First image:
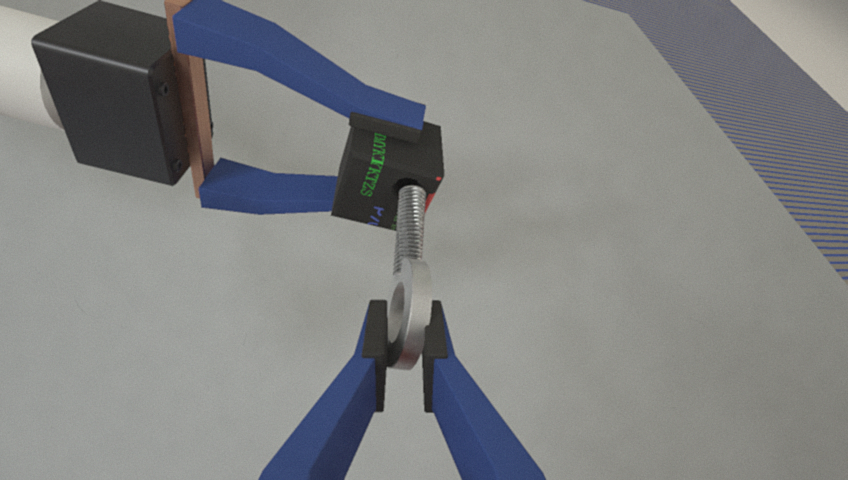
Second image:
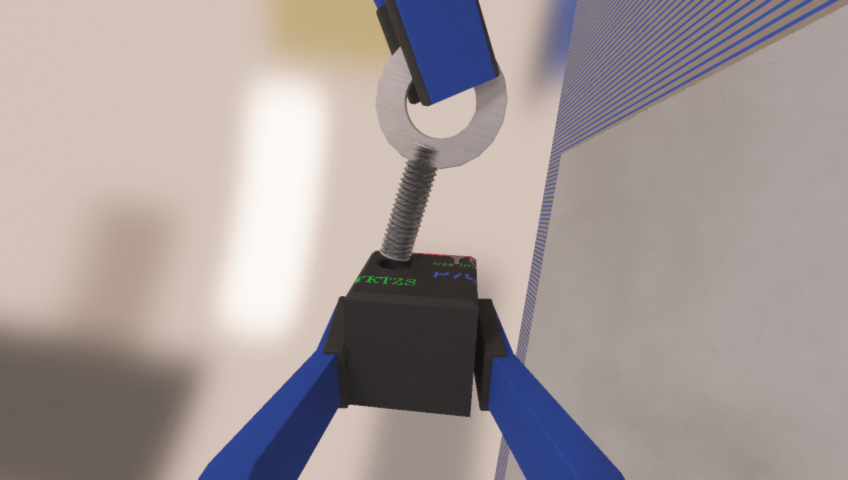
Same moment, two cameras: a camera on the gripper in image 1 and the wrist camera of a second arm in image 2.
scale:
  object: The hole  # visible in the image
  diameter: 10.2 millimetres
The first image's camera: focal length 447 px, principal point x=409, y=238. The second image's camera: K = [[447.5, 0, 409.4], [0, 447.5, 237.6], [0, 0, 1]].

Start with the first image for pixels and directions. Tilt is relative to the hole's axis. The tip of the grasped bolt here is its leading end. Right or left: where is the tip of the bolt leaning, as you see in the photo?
right
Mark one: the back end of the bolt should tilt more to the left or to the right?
right
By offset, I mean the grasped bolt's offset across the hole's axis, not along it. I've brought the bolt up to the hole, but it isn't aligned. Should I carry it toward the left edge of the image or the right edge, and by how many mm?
The left edge, 2 mm
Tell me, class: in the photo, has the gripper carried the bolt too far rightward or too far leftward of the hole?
It has carried it too far rightward.
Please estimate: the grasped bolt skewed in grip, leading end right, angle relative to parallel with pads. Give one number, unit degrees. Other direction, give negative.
2.8
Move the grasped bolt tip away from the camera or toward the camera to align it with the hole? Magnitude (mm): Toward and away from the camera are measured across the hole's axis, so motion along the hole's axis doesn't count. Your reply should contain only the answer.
0 mm
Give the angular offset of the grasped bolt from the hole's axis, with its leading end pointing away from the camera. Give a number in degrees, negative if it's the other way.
-14.9
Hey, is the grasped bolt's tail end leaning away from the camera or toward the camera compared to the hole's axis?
away
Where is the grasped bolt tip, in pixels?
x=412, y=192
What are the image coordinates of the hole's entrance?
x=407, y=189
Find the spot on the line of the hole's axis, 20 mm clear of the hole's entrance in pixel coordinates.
x=406, y=228
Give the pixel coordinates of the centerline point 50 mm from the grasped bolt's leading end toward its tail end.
x=404, y=323
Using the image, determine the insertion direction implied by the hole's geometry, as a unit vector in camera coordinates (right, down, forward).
[0.00, -0.74, 0.68]
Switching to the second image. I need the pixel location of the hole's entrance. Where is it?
x=395, y=262
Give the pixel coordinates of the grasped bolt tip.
x=394, y=255
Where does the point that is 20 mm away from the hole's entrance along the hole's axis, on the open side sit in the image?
x=396, y=197
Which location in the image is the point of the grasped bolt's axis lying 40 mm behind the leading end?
x=433, y=126
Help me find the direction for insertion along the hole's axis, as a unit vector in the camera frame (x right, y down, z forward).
[-0.02, 0.95, 0.31]
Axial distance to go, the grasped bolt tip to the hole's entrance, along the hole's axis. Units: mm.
2 mm
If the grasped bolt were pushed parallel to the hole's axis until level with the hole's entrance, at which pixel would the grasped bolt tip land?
x=394, y=260
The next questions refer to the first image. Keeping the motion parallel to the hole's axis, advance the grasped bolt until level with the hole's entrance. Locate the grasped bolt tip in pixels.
x=412, y=189
